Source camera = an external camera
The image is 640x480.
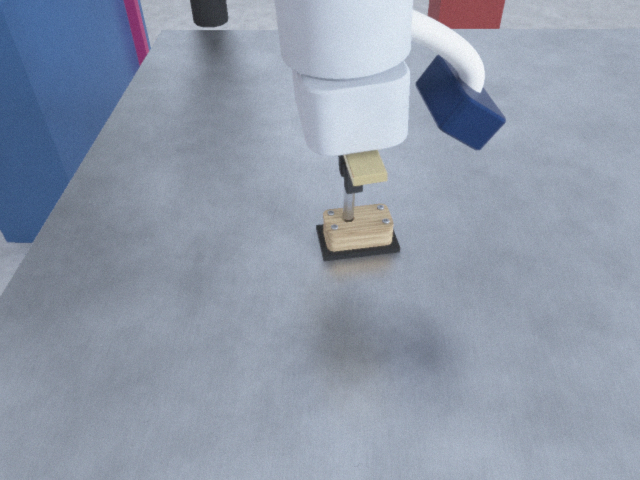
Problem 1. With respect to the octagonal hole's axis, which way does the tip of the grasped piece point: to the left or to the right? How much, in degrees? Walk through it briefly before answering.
Tip at [348, 216]
20 mm back along its center line: [349, 196]
If it were straight, that would be at [348, 193]
The difference has a component of 0.6 px to the right
At about 1.46 px/mm, that's 0.6 / 1.46 = 0.4 mm
Its tail end leans asin(0.4 / 20) = 1° that way, so its tip points to the left
=> Left, 1 degree
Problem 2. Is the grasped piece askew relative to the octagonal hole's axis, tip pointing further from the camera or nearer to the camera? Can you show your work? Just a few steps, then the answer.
If it were straight, the grasped piece would be seen about 50° from end-on
It's seen about 41° from end-on
Its tail end leans 50 - 41 = 9° nearer to the camera, so its tip points further from the camera
=> Further
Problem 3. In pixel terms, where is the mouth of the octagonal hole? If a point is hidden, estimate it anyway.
[347, 217]
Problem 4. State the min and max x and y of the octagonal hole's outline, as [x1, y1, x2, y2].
[341, 214, 354, 221]
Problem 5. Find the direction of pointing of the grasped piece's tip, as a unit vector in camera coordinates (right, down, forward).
[0.01, 0.63, 0.78]
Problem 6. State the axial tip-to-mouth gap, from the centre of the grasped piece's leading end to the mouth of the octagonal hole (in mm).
2.0 mm
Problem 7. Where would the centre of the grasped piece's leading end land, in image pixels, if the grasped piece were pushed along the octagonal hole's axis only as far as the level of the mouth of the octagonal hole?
[348, 218]
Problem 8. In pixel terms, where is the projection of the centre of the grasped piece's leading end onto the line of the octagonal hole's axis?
[348, 215]
